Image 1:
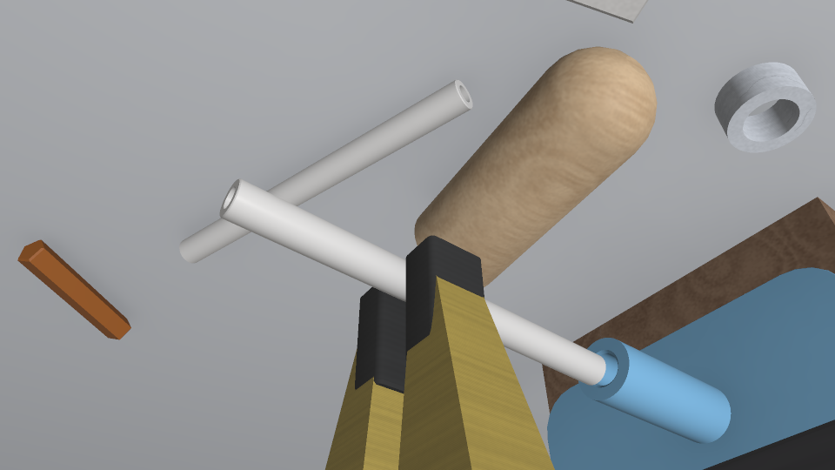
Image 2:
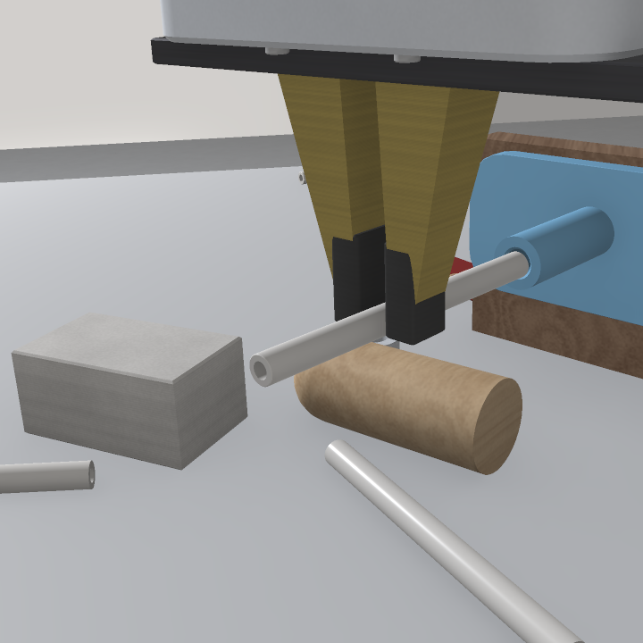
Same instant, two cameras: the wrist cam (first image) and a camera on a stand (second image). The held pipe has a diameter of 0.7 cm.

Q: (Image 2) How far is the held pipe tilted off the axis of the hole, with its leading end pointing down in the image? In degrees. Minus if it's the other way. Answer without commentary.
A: +1
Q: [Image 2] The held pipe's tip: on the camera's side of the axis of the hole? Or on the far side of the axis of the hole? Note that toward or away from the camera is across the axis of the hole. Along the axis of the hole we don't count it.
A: Camera's side
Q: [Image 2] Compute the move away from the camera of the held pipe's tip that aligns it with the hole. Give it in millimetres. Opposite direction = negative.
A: +1.3
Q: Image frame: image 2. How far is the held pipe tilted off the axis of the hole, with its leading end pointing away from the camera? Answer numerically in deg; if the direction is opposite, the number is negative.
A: -1
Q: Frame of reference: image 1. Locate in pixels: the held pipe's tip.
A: (593, 369)
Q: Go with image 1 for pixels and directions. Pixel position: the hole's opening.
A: (602, 368)
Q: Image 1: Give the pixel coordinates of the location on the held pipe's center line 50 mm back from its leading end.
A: (414, 285)
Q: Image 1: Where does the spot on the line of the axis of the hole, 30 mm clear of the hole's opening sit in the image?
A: (502, 323)
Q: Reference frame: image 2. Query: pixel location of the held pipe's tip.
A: (517, 264)
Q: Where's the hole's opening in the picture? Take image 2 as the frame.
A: (516, 263)
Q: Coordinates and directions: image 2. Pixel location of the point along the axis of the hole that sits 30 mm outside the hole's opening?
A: (445, 294)
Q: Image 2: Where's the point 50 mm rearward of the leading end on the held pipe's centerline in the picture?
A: (386, 318)
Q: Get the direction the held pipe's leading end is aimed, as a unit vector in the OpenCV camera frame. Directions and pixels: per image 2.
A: [0.71, -0.28, 0.64]
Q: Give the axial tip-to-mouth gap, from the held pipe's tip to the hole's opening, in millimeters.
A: 1.8 mm
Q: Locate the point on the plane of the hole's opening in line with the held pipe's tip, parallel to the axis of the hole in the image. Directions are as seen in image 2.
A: (521, 262)
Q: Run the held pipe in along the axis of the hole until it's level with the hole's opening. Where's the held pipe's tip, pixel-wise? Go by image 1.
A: (598, 372)
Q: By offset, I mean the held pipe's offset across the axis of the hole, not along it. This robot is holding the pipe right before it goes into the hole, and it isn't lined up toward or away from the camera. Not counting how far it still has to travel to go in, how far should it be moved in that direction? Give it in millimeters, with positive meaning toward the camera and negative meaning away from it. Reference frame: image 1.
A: +0.7 mm
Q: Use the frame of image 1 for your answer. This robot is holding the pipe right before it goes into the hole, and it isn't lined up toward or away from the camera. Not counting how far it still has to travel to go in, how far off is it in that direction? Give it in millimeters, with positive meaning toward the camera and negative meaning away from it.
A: -0.7 mm
